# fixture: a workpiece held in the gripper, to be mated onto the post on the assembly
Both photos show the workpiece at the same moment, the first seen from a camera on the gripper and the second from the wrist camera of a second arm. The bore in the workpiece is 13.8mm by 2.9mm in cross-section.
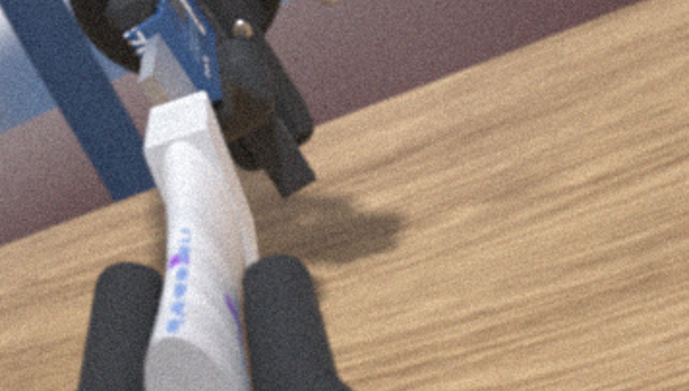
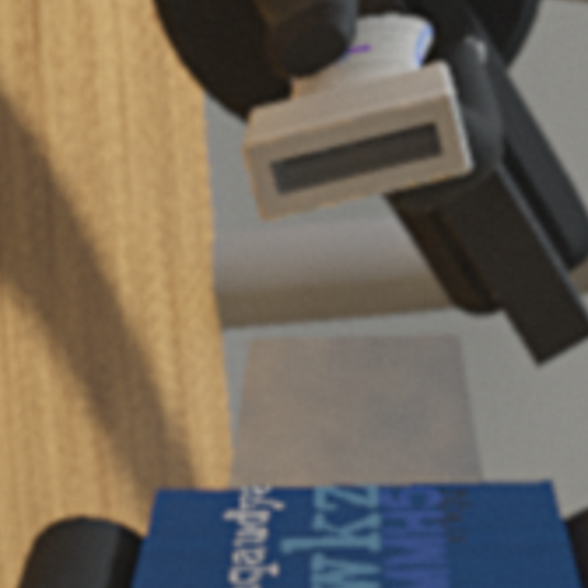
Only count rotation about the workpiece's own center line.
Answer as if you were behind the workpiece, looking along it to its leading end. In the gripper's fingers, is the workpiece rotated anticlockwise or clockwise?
Anticlockwise
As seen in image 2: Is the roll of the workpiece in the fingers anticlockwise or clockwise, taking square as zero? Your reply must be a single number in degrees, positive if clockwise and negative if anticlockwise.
17
